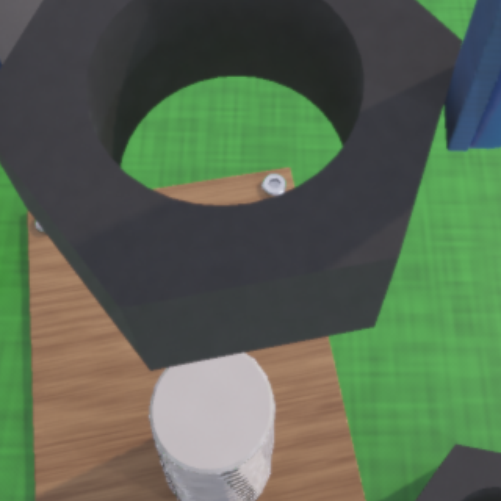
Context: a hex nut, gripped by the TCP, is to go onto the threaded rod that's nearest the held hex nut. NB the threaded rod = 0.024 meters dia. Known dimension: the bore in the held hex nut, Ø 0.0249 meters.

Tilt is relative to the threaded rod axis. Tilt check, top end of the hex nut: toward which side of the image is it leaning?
Left
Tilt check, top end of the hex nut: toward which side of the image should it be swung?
Right
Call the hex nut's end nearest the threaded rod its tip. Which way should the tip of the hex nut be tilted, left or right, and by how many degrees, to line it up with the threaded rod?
Left, 2 degrees
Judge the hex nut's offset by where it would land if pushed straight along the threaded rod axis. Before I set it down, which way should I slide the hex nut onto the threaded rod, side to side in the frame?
Left
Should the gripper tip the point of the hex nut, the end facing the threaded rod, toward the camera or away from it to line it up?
Toward the camera
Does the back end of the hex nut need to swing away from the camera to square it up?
Yes
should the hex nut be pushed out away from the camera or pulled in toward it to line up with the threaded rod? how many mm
pulled in toward the camera, 0.6 mm
